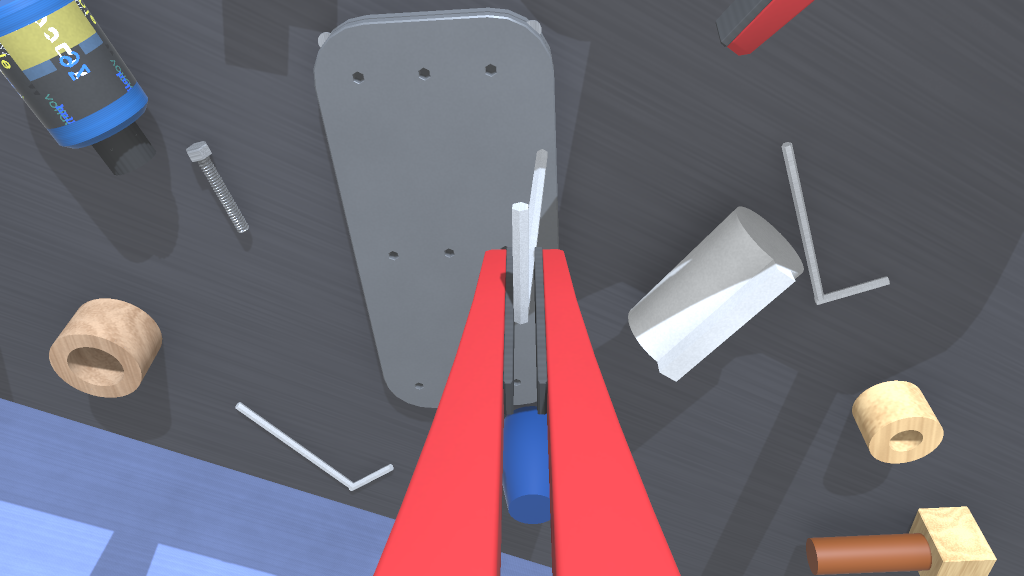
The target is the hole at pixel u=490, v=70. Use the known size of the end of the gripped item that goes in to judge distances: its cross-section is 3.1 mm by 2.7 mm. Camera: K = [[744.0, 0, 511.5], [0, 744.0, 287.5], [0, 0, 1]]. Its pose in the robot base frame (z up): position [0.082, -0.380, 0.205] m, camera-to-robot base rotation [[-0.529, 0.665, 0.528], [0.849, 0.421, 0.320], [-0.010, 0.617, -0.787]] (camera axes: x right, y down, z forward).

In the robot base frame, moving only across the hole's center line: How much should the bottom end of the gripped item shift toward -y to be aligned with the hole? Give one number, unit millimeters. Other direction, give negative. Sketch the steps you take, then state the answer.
Move to the right ≈ -14.0 mm, along [-0.52, 0.85, 0.00]
Move further from the camera ≈ -11.0 mm, along [0.85, 0.52, 0.00]
y: -14.0 × 0.85 + -11.0 × 0.52 = -17.6 mm
Final answer: 17.6
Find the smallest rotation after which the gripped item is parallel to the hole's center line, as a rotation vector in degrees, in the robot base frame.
[-5, -1, 0]
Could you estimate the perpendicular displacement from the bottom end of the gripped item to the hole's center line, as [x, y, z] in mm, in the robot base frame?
[-2.1, -17.7, 0.0]
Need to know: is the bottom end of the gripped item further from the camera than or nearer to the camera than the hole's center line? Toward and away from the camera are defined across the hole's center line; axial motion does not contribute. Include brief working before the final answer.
Tip at (542, 153), hole at (490, 70)
Gap along the axis ≈ 27.2 mm
Pushed straight in, it lands at (540, 108)
Its miss has a component of 37.4 px further from the camera
Scale that way ≈ 3.4 px/mm
Offset = 37.4 / 3.4 = 11.0 mm
Final answer: Further
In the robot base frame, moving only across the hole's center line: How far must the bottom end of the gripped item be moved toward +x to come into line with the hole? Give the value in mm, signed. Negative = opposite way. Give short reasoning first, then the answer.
Move to the right ≈ -14.0 mm, along [-0.52, 0.85, 0.00]
Move further from the camera ≈ -11.0 mm, along [0.85, 0.52, 0.00]
x: -14.0 × -0.52 + -11.0 × 0.85 = -2.1 mm
Final answer: -2.1
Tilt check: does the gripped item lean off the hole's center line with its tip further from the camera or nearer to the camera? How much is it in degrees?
Further, 1 degree
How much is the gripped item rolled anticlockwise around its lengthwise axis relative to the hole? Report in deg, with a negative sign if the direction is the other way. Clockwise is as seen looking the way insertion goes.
-3
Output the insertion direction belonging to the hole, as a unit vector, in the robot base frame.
[0.00, 0.00, -1.00]
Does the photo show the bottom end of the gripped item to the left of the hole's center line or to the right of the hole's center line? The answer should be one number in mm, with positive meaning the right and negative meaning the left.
14.0
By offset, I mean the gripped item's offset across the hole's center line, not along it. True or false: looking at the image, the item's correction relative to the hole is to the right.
False
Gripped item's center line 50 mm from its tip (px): (527, 266)
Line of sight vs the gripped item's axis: 27 degrees
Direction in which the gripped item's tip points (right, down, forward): [0.09, -0.60, 0.80]
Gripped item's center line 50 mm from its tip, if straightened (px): (547, 271)
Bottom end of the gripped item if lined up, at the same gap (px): (487, 113)
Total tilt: 5 degrees
